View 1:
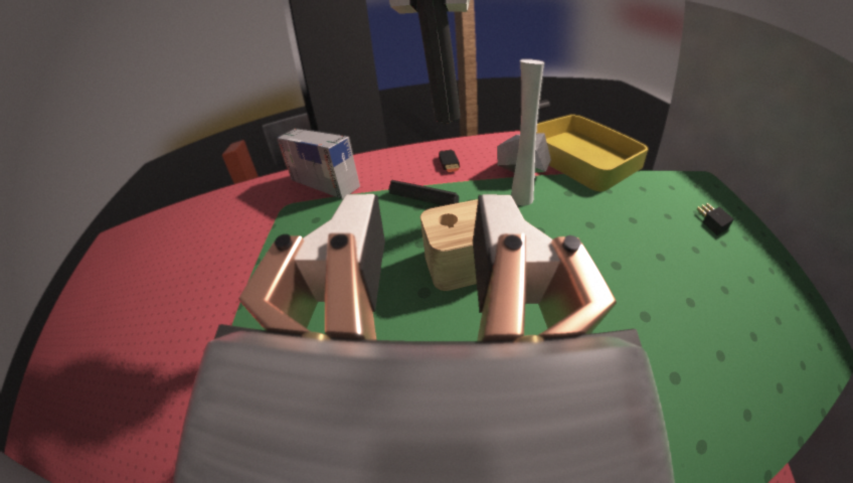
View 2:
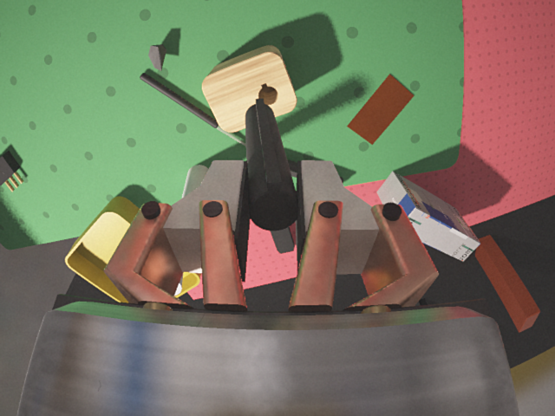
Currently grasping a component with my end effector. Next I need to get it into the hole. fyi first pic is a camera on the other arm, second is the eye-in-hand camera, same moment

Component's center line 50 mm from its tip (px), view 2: [268, 170]
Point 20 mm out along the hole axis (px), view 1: [446, 195]
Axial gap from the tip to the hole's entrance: 76.6 mm
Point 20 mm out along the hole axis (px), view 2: [268, 104]
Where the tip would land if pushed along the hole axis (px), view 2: [261, 79]
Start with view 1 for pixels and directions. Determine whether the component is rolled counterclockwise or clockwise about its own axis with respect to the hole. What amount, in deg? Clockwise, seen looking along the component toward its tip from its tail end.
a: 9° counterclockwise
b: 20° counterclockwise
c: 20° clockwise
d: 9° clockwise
c
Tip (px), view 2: [259, 116]
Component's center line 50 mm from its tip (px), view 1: [434, 23]
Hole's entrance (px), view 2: [268, 95]
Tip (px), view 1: [447, 118]
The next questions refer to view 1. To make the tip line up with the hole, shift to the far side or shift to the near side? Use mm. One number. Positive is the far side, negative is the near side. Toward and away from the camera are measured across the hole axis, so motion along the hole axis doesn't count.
12.1
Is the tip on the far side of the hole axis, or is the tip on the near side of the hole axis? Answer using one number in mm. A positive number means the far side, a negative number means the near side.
-12.1
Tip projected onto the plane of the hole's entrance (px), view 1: [453, 230]
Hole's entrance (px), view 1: [447, 219]
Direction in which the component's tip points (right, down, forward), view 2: [-0.10, -0.59, 0.80]
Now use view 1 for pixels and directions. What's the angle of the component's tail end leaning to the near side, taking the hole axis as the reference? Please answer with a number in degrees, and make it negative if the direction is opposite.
-1
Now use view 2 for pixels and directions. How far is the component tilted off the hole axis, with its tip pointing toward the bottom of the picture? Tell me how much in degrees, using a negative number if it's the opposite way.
0
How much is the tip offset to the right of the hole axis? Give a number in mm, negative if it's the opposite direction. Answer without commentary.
-4.5
